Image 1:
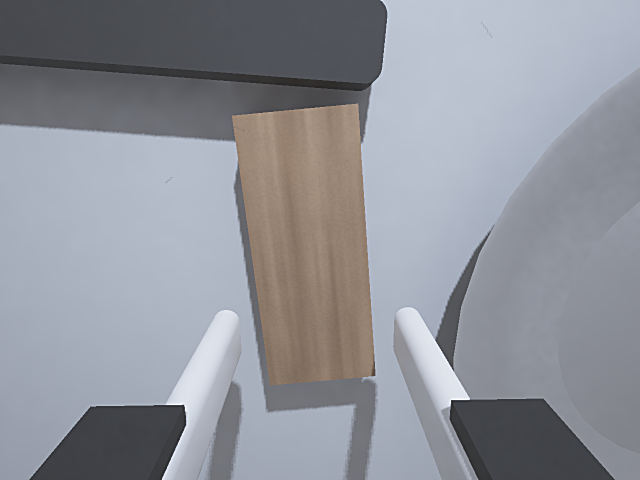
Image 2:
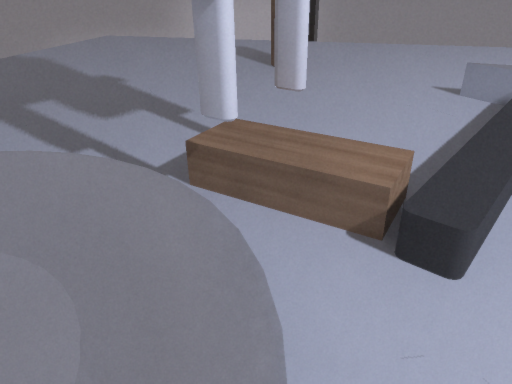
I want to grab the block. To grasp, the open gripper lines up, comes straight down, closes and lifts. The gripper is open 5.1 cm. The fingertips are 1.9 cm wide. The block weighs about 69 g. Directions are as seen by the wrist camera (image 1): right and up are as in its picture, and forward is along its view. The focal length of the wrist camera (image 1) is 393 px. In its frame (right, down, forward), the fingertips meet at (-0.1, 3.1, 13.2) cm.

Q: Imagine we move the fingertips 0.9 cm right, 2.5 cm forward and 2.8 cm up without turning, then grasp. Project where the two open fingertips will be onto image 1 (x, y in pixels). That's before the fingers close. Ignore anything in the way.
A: (276, 249) and (403, 247)

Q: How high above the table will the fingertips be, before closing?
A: 1.4 cm

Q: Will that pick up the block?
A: No

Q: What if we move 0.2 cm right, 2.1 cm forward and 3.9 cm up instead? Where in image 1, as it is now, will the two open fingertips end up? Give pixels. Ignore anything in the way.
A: (257, 220) and (388, 218)

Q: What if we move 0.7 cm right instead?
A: (263, 333) and (414, 331)

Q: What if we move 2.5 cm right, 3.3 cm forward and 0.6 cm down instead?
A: (315, 328) and (436, 326)

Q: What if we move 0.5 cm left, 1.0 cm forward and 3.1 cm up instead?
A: (233, 242) and (373, 240)

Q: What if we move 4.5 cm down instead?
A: (241, 467) and (392, 464)

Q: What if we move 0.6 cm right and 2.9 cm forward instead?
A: (269, 316) and (393, 314)
